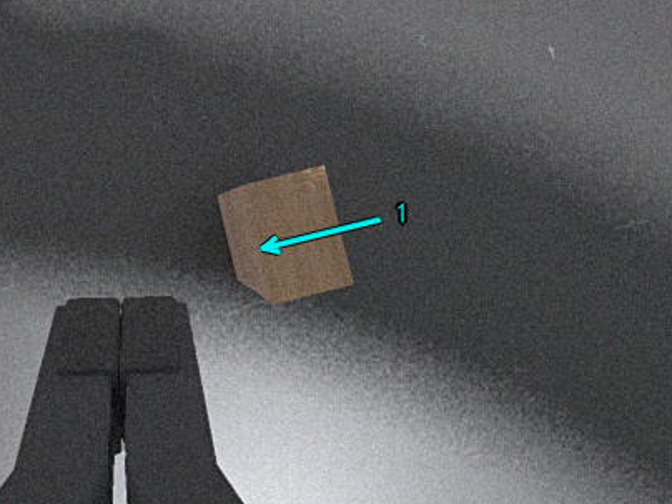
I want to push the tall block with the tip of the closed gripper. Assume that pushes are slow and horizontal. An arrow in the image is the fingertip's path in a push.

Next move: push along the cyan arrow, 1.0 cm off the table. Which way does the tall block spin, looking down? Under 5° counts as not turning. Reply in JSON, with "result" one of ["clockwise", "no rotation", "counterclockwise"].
{"result": "clockwise"}

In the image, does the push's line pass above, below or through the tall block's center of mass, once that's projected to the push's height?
Below it

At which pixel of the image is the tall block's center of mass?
(273, 232)
